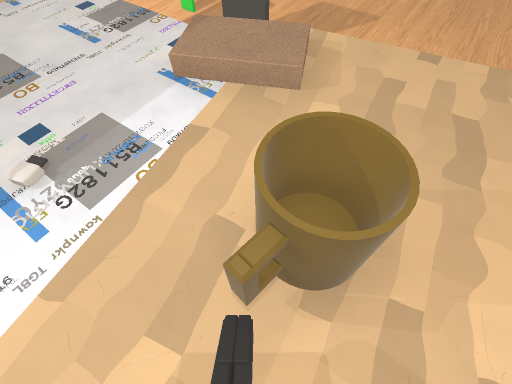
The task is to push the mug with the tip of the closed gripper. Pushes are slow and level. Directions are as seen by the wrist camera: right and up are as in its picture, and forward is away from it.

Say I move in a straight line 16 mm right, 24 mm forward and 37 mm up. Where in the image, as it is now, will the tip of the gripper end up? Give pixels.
(271, 239)

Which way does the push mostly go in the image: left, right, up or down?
up

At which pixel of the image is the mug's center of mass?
(310, 219)

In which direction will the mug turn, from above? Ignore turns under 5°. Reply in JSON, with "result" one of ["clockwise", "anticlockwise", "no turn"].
{"result": "clockwise"}
